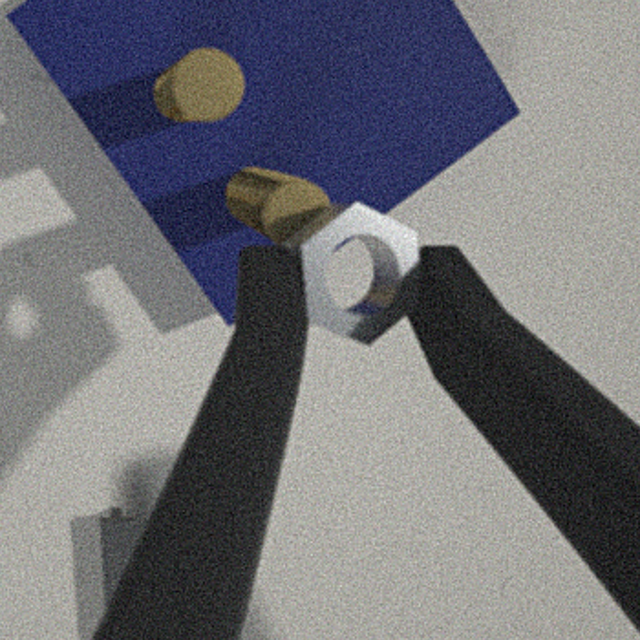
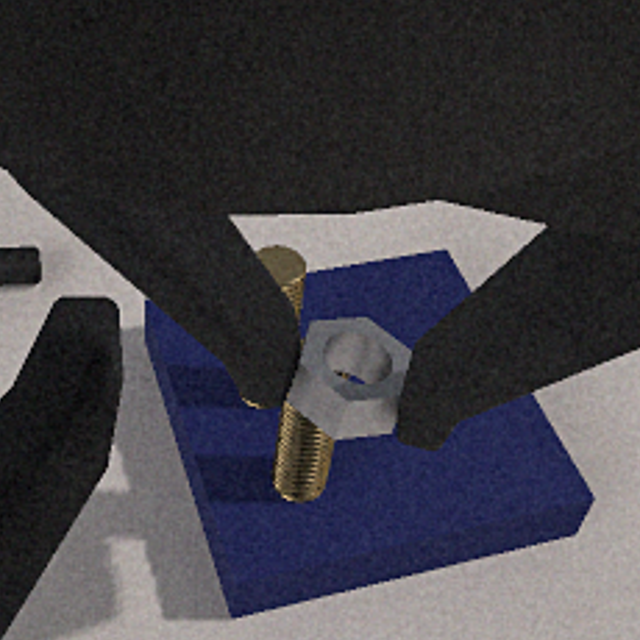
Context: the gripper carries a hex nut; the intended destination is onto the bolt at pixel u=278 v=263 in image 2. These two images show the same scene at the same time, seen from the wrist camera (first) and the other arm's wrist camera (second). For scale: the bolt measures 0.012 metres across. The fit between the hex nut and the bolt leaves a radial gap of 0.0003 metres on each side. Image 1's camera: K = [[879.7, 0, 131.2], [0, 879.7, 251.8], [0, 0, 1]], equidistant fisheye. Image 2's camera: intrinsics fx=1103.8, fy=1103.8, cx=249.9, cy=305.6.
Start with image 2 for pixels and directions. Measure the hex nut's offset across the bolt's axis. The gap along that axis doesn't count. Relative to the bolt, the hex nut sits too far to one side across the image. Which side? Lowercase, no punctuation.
right
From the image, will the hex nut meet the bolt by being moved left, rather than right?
Yes
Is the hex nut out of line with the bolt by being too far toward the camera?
Yes
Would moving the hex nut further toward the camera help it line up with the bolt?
No
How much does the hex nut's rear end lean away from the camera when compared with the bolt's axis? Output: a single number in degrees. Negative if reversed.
5
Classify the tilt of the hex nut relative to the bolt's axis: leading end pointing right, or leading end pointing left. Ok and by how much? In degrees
7° left
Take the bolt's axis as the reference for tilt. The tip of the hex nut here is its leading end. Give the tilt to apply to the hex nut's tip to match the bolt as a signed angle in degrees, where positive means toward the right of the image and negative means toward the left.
+7°
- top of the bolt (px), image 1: (208, 84)
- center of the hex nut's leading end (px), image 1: (338, 271)
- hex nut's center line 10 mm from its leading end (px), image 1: (363, 274)
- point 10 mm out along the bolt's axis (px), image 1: (217, 81)
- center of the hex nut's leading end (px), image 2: (343, 396)
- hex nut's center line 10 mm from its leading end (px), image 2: (357, 358)
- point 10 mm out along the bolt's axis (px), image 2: (282, 227)
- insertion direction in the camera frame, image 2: [-0.07, 0.69, 0.73]
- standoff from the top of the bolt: 1.7 mm
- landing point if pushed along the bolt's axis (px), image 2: (341, 402)
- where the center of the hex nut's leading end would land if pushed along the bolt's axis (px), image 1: (335, 269)
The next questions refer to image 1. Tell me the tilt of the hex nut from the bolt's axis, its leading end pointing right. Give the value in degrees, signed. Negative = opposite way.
-6
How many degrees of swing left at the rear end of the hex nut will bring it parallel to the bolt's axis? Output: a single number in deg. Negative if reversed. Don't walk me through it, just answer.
6
